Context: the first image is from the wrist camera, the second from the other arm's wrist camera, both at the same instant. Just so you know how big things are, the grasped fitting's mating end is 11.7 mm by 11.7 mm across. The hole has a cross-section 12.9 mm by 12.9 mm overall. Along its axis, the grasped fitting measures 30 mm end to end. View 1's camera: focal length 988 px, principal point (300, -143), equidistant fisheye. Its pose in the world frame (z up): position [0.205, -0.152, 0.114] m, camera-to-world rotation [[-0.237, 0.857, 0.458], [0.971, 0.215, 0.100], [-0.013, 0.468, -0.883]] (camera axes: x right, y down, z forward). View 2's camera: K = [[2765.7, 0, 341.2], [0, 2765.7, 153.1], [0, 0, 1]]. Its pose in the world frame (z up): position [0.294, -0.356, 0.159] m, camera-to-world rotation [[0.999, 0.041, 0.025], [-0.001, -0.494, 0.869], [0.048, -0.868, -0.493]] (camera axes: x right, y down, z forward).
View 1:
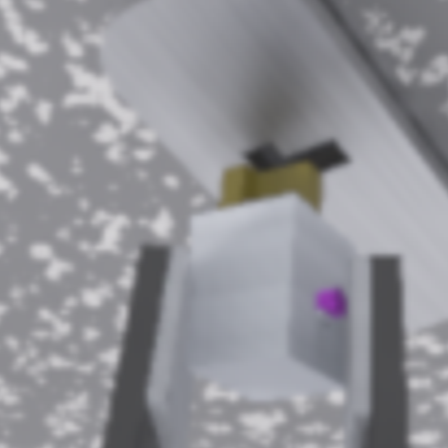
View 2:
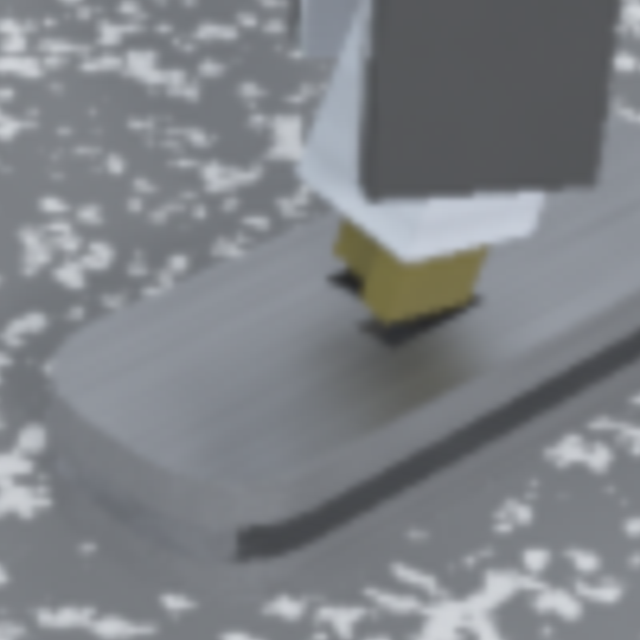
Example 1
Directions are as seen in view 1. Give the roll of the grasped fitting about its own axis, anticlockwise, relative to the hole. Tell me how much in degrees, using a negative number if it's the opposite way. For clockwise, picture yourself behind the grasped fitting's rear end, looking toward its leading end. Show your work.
Across its leading end, its midline runs from (245, 184) to (314, 168)
Matched to the hole, that would run from (246, 185) to (313, 168)
So it's rolled about 2° clockwise
Answer: -2

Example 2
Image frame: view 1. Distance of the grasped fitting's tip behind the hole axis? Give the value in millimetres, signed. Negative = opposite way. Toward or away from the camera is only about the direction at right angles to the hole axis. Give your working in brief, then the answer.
View 1: leading end at (279, 177), hole at (303, 165)
View 2: leading end at (386, 281), hole at (392, 295)
Let g be the gap along the axis, d the offset away from view 1's camera, and s the offset to the right in view 1
s ≈ -3.4 mm
In view 1 it looks 1.6 mm out along the axis: 0.72 g + 0.69 d + 0.01 s = 1.6
In view 2 it looks -0.7 mm across the axis (right is positive): 0.96 d - 0.27 s = -0.7
Solving: g = 3.9 mm, d = -1.7 mm
Answer: -1.7

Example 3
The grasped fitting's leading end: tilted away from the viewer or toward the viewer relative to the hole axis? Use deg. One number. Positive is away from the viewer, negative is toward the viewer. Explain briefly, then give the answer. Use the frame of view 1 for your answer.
Leading end at (279, 177)
30 mm back along its center line: (269, 377)
If it were straight, that would be at (272, 352)
The difference has a component of 30.7 px away from the viewer
At about 4.17 px/mm, that's 30.7 / 4.17 = 7.4 mm
Its rear end leans asin(7.4 / 30) = 14° that way, so its leading end points toward the viewer
Answer: -14

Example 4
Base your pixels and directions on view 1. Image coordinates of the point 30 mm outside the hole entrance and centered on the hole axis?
(301, 334)

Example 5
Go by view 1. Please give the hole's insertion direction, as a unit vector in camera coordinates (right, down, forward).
[0.01, -0.47, 0.88]

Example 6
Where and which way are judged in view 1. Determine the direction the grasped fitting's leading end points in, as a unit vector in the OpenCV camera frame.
[0.03, -0.67, 0.74]

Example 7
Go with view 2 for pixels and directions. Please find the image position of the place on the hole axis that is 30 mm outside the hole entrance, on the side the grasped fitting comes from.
(410, 22)

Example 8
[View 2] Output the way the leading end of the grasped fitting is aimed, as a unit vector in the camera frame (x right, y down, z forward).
[-0.29, 0.85, 0.44]

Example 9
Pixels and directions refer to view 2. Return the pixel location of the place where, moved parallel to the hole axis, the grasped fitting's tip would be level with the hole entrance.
(384, 315)

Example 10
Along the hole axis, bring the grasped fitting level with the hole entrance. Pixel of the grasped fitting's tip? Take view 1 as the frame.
(280, 157)
